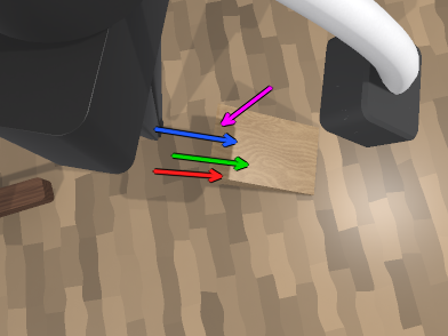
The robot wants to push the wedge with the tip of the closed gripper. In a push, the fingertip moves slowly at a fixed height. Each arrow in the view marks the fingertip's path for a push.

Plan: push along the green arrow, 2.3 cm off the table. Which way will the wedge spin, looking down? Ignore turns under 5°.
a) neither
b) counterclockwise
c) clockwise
b
